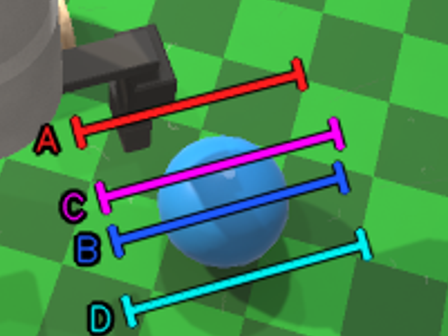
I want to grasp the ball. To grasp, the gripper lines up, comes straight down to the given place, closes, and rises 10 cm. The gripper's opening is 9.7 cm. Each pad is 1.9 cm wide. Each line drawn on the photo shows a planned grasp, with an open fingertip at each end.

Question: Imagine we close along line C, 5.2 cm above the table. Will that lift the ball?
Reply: No.
